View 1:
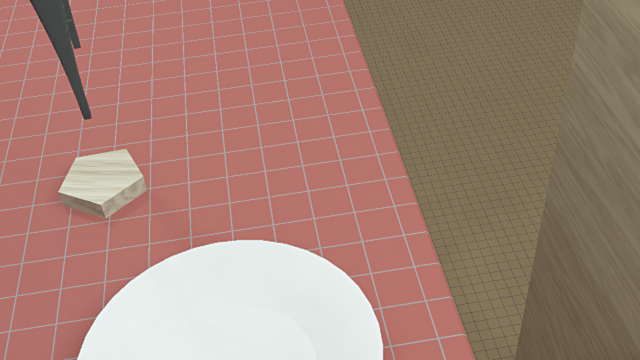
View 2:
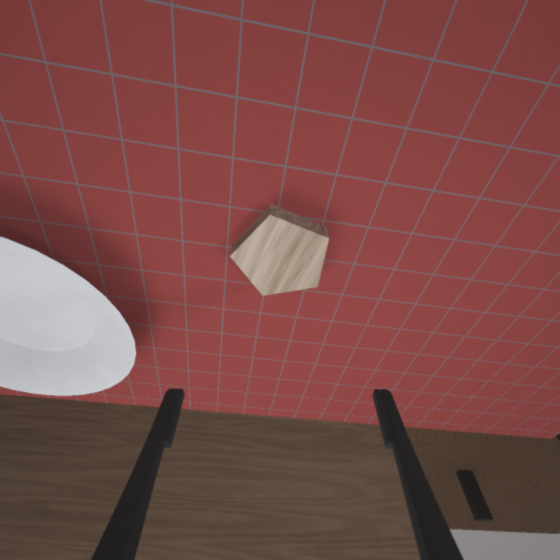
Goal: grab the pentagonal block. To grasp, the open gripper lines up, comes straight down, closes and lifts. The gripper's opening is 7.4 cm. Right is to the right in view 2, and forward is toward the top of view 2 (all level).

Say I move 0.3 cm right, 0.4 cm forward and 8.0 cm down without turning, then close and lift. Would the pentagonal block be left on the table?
No

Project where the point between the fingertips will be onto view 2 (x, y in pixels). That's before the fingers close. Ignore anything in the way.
(284, 262)

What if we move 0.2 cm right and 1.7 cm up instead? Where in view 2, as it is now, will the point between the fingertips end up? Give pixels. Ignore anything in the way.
(283, 436)

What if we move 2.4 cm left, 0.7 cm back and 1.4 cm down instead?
(224, 371)

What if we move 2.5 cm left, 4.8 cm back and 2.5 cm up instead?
(219, 506)

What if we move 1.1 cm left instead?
(249, 391)

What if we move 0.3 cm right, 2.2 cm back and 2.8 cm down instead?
(285, 364)

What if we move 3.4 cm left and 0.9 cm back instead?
(196, 403)

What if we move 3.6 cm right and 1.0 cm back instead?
(366, 405)

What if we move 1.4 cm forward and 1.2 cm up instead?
(278, 402)
